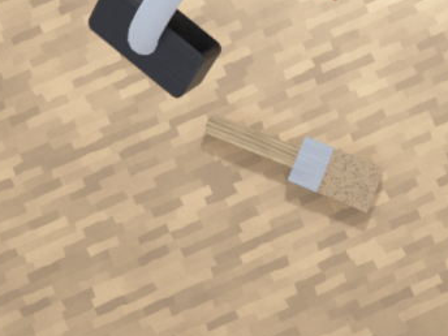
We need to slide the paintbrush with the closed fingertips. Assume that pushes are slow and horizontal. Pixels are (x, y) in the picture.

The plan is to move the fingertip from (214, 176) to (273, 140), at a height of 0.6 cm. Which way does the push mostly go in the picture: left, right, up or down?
right

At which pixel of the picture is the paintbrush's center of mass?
(302, 161)

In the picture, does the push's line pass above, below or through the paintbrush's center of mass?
Above it

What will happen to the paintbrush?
It slides, and turns clockwise by about 20° (seen from above).
